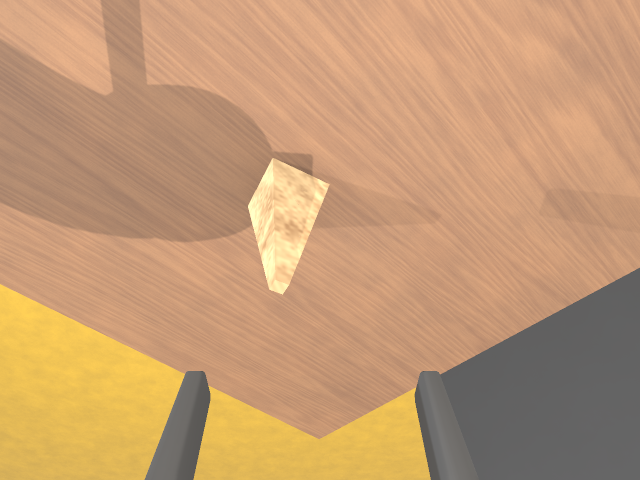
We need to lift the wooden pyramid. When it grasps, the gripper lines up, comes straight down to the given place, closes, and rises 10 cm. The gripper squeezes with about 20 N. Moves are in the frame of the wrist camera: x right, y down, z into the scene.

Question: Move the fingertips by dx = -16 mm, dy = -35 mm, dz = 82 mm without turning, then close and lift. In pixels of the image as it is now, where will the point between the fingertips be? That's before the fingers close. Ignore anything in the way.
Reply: (283, 256)

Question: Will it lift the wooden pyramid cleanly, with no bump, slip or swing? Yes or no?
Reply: Yes

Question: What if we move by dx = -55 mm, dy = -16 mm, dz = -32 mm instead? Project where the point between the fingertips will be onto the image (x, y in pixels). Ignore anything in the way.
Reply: (66, 361)

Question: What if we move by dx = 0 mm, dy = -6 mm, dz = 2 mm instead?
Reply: (313, 360)

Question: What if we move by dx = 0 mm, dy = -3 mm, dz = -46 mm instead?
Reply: (308, 451)

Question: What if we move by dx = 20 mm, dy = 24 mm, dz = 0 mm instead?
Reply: (377, 464)

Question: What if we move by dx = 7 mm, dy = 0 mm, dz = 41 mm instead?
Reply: (332, 349)

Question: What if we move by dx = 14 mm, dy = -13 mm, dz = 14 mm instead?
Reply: (355, 331)

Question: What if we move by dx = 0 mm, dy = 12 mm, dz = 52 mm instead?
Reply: (315, 371)
